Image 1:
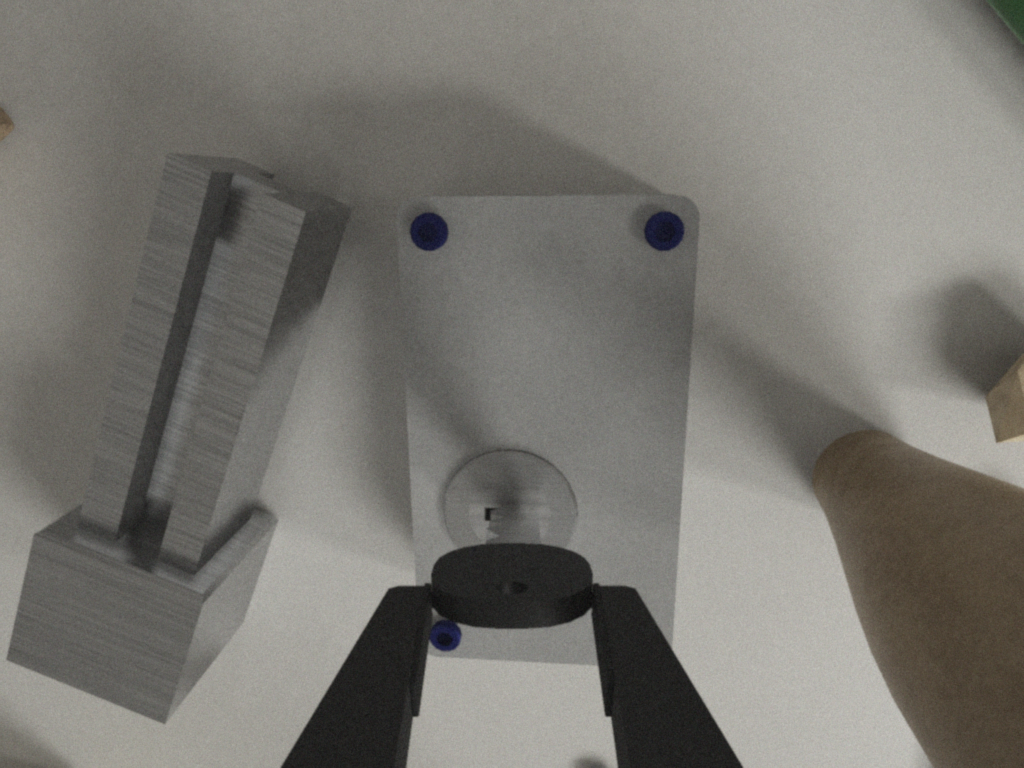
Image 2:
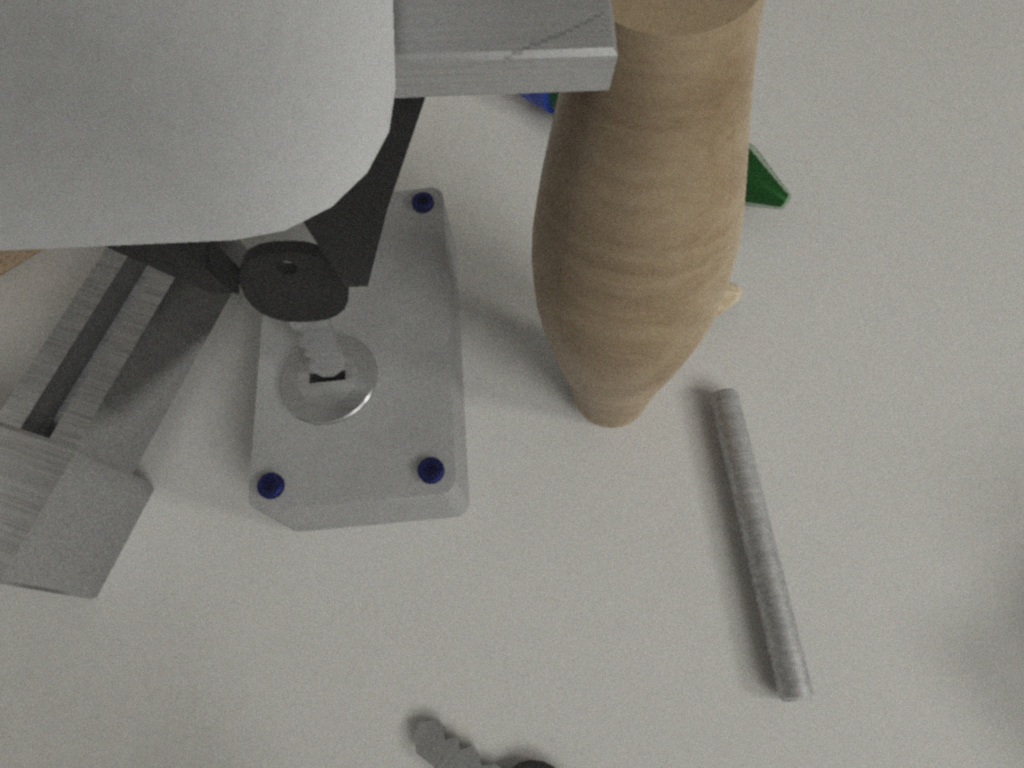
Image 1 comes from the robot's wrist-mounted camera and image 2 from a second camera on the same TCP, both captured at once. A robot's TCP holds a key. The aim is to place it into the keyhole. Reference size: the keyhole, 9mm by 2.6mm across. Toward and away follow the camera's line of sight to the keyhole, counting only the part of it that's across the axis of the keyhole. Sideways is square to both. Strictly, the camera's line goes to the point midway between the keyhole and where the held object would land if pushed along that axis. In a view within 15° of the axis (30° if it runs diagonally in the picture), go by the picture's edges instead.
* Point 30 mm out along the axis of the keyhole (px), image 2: (281, 318)
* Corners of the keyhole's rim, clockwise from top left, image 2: (309, 373), (345, 370), (345, 379), (309, 383)
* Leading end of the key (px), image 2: (328, 372)
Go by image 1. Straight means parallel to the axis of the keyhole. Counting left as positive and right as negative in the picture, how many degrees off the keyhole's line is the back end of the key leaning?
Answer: -3°
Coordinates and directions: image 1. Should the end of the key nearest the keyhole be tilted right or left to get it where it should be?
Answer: right
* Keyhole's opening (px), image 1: (509, 515)
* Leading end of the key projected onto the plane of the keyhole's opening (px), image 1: (512, 511)
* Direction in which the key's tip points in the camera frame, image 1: [0.00, -0.10, 1.00]
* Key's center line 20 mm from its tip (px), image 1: (511, 549)
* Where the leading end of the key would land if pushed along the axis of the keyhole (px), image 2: (329, 373)
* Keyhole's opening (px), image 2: (327, 376)
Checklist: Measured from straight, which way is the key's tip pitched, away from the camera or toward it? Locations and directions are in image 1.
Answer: The tip is pitched 11° away from the camera.
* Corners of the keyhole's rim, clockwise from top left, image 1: (484, 507), (534, 509), (534, 522), (484, 520)
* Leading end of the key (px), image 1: (511, 512)
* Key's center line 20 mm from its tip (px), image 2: (309, 321)
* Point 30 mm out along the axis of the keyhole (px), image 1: (488, 613)
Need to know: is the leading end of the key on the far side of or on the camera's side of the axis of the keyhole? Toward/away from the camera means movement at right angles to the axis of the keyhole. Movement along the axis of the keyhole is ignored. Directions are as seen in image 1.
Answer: Camera's side
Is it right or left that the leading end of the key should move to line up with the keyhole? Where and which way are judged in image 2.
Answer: Left
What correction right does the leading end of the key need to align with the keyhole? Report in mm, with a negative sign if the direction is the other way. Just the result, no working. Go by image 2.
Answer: -1
